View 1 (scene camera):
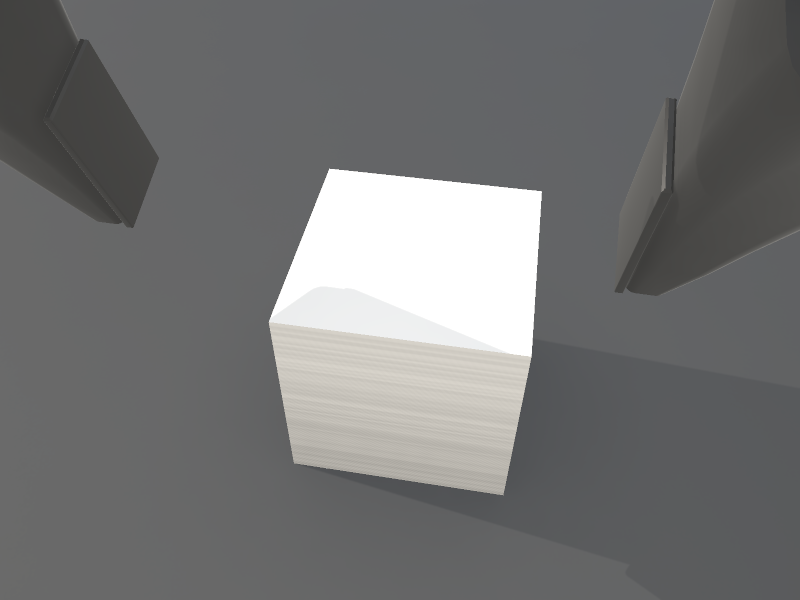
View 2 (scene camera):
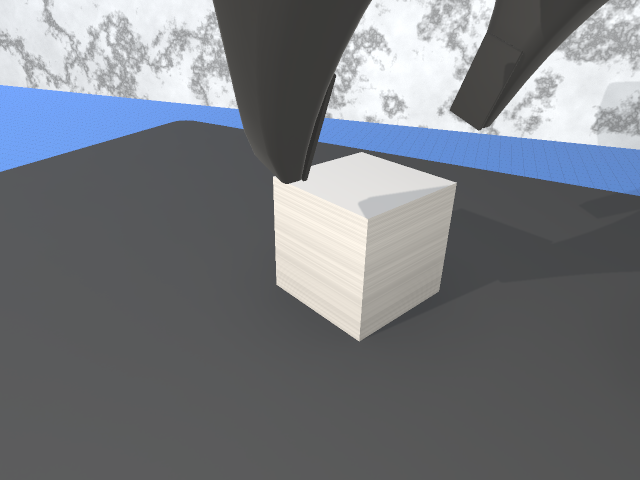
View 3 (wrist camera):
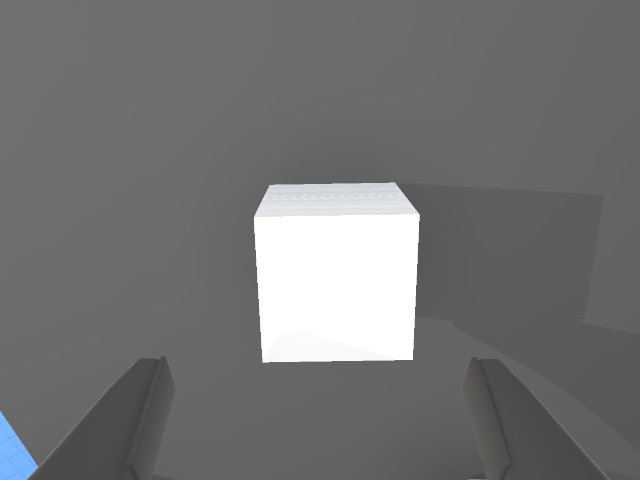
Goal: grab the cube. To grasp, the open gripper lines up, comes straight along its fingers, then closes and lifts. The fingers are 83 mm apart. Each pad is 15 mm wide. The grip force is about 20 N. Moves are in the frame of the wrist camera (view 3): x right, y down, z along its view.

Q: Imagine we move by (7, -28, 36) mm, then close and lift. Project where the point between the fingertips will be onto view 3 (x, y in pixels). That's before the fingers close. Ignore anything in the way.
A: (338, 266)

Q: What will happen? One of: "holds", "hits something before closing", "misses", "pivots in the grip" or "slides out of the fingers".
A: holds

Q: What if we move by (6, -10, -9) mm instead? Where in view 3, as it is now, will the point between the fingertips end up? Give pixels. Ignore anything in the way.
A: (342, 346)
